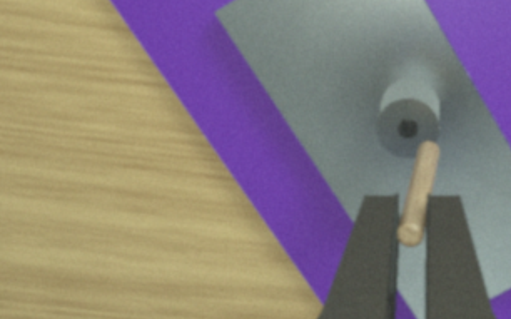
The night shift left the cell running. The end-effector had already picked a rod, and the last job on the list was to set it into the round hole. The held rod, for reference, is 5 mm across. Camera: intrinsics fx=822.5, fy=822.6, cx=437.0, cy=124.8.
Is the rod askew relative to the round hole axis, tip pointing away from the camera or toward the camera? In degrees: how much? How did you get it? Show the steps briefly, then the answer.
If it were straight, the rod would be seen about 20° from end-on
It's seen about 24° from end-on
Its rear end leans 24 - 20 = 4° away from the camera, so its tip points toward the camera
Answer: toward, 4 degrees
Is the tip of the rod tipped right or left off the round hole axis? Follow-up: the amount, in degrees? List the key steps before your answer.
Tip at [429, 150]
30 mm back along its center line: [415, 211]
If it were straight, that would be at [427, 202]
The difference has a component of 11.4 px left
At about 5.16 px/mm, that's 11.4 / 5.16 = 2.2 mm
Its rear end leans asin(2.2 / 30) = 4° that way, so its tip points right
Answer: right, 4 degrees
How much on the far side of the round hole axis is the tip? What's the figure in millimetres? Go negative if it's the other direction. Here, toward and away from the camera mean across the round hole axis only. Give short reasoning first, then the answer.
Tip at [429, 150], round hole at [407, 128]
Gap along the axis ≈ 13.8 mm
Pushed straight in, it lands at [429, 131]
Its miss has a component of 1.0 px away from the camera
Scale that way ≈ 3.9 px/mm
Offset = 1.0 / 3.9 = 0.3 mm
Answer: 0.3
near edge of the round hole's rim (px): [408, 118]
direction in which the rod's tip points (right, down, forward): [0.08, -0.37, 0.93]
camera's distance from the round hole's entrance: 20.1 cm
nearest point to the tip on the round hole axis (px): [405, 147]
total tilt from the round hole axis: 6 degrees
